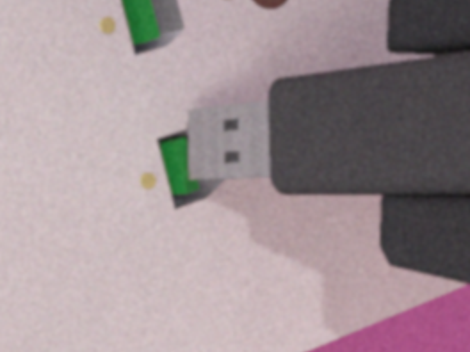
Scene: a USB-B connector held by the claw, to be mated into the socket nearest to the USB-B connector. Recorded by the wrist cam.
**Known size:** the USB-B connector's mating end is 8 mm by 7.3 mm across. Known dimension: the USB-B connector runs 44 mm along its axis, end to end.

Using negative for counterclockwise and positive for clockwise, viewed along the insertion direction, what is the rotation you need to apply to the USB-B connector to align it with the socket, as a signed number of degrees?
-16°
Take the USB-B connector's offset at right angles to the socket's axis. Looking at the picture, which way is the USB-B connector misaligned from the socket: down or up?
Up
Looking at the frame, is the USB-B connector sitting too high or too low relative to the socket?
Too high
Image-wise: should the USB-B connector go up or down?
Down
